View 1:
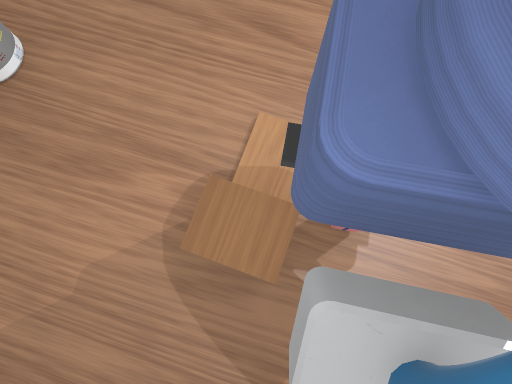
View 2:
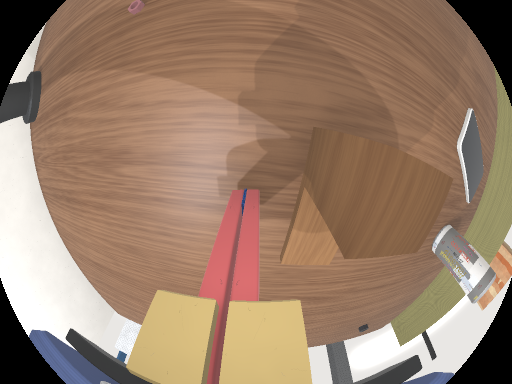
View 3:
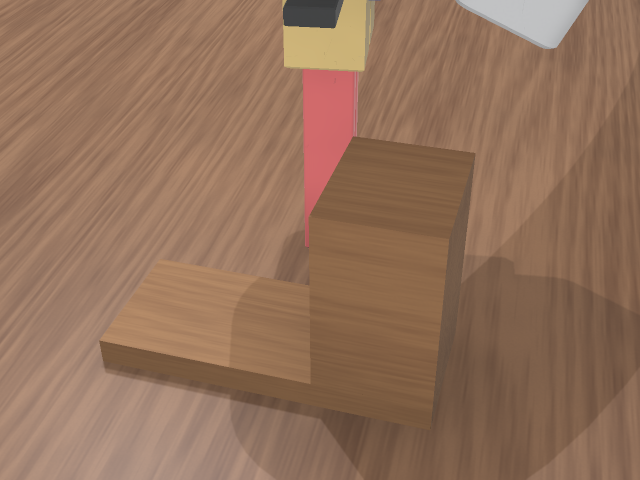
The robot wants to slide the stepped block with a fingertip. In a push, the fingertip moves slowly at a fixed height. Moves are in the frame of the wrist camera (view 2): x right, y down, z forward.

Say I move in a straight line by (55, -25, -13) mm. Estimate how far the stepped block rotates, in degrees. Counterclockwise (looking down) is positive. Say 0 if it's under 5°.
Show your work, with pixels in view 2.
The push goes from (246, 200) to (327, 163).
In view 2, it goes mostly right.
The center of mass is at (354, 193). Projected to the push's height, it's at (337, 178).
The push's line passes above the center of mass.
Pushing right, above the center of mass, turns it clockwise.
Answer: -11
